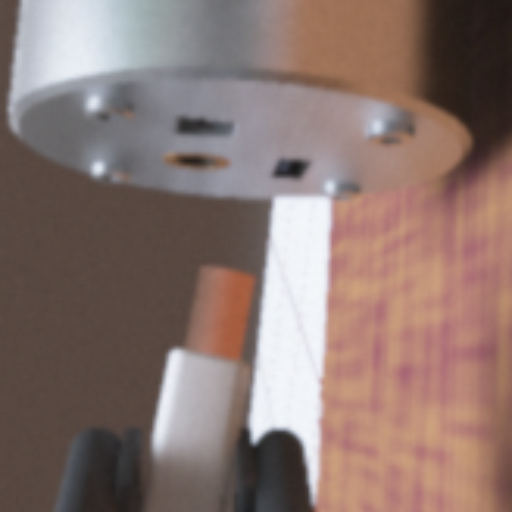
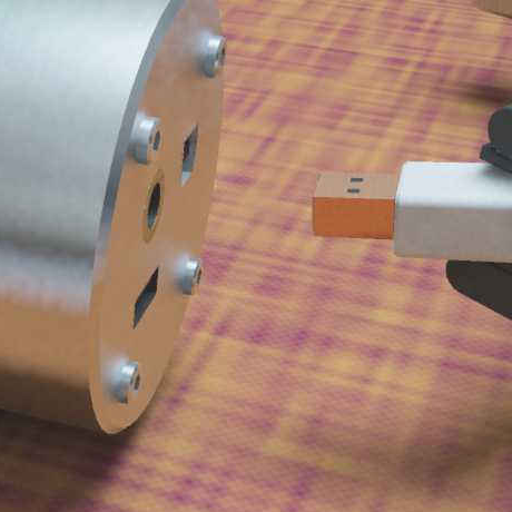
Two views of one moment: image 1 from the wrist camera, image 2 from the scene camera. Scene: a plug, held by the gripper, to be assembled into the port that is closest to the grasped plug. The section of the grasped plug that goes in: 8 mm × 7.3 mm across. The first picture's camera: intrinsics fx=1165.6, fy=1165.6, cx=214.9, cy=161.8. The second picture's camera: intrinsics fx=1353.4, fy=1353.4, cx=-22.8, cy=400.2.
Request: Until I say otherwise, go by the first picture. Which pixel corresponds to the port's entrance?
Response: [205, 127]
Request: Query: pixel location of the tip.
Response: [228, 274]
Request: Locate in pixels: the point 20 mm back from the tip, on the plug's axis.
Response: [200, 420]
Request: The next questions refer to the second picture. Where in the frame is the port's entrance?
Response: [189, 156]
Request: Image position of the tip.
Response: [315, 206]
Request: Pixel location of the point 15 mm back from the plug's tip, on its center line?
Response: [419, 209]
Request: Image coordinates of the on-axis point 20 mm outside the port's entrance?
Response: [319, 176]
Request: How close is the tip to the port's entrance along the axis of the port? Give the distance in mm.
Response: 20.3 mm
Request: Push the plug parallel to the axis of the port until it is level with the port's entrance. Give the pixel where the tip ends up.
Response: [185, 184]
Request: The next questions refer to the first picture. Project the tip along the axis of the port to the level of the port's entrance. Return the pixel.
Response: [236, 131]
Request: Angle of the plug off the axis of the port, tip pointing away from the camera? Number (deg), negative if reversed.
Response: 2
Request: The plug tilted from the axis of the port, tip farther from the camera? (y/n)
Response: Yes
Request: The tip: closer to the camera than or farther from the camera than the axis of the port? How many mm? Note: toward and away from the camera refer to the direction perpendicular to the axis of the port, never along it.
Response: 1.0 mm farther
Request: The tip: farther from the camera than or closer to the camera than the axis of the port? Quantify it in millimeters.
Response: 1.0 mm farther
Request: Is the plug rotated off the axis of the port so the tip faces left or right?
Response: Right
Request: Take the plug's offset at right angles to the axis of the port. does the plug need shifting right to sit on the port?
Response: no
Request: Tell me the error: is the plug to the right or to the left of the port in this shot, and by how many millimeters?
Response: To the right, 4.4 millimeters
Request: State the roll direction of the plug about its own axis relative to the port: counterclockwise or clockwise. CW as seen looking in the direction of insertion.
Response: Counterclockwise
